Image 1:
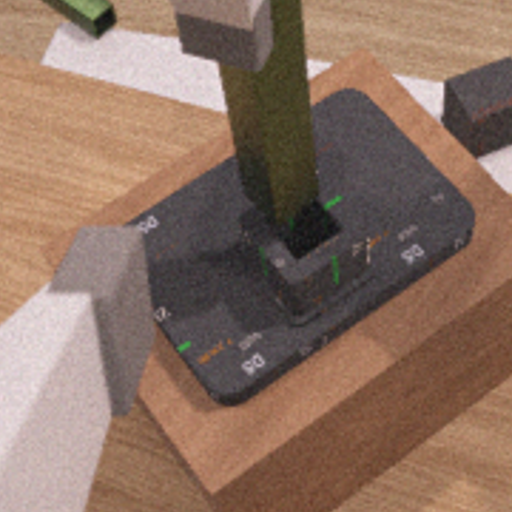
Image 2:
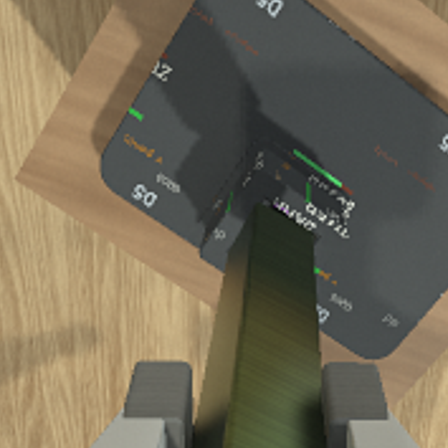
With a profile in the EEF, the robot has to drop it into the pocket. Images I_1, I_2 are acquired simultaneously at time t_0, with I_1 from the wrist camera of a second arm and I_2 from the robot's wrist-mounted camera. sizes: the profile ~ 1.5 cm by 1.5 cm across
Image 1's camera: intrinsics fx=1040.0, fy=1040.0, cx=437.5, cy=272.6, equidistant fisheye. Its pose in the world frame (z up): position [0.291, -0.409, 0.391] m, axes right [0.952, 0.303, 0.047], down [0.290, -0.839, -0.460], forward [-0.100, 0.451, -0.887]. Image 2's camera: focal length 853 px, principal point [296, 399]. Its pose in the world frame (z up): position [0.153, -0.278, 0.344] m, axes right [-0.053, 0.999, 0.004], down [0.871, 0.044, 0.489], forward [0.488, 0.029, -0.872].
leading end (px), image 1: [281, 193]
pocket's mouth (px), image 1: [303, 224]
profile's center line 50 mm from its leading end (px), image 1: [263, 76]
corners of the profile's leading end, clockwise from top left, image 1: [242, 193], [284, 160], [321, 193], [279, 227]
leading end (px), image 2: [270, 244]
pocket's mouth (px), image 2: [273, 243]
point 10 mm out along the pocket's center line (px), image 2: [272, 257]
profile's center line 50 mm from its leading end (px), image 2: [263, 337]
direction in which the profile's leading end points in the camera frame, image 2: [0.00, -0.49, 0.87]
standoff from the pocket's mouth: 14.9 mm
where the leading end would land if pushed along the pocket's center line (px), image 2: [271, 224]
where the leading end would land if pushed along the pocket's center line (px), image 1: [286, 221]

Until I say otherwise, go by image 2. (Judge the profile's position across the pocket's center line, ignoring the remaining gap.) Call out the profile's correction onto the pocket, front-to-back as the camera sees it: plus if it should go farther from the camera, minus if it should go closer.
+4.9 mm

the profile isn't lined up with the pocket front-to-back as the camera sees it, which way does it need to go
back, away from the camera

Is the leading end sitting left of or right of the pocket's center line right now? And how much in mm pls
left, 0.7 mm

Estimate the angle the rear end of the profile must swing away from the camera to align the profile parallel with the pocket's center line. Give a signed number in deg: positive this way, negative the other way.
0

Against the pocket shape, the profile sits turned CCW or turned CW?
CCW

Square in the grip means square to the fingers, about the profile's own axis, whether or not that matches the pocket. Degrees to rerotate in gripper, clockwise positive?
-28°

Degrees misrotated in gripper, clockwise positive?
+28°

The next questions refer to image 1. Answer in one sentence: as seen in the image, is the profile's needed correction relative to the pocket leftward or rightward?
Its needed correction is rightward.

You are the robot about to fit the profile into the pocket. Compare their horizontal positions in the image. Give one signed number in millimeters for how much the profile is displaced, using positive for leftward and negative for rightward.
+4.5 mm
